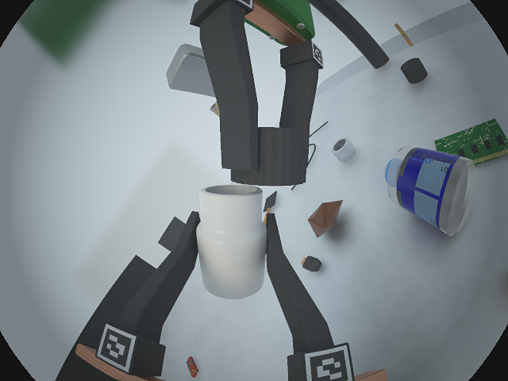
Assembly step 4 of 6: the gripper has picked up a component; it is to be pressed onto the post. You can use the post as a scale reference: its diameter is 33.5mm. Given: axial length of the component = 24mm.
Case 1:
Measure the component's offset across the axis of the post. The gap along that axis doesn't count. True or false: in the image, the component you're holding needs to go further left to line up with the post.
True
